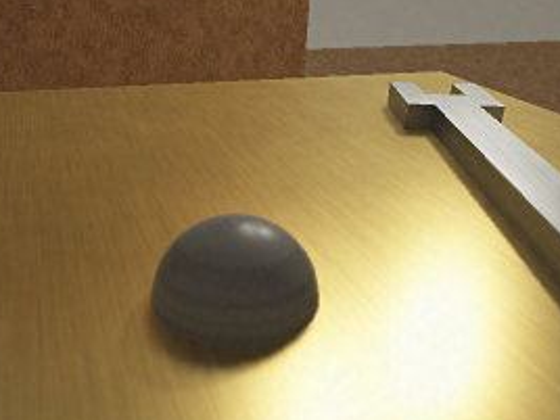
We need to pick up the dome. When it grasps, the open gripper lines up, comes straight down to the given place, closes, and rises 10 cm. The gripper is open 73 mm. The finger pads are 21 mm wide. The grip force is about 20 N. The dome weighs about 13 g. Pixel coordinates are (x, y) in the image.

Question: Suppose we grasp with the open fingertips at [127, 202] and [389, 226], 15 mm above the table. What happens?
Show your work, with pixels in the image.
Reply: Way in: clear.
The fingers overlap it by 4 mm from their tips.
They meet a corner or a slope.
That's too steep for friction to hold.
Answer: It slips out as the fingers close.
